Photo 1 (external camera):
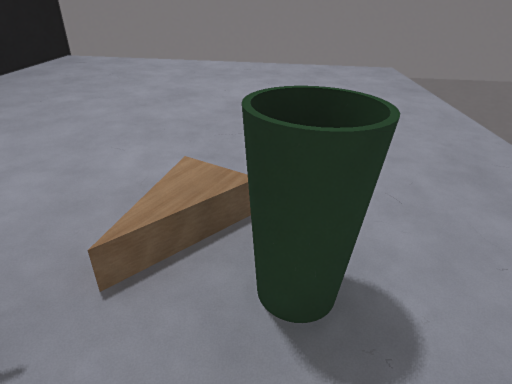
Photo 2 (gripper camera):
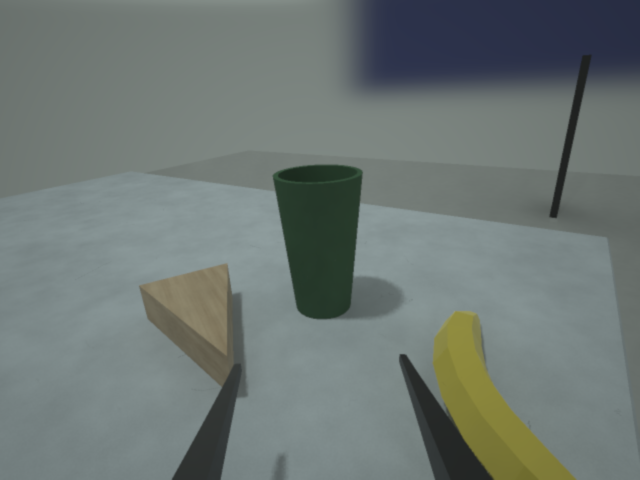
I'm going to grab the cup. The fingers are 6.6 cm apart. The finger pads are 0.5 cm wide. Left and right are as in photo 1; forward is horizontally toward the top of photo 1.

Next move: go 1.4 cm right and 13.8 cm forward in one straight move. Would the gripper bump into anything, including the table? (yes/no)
no
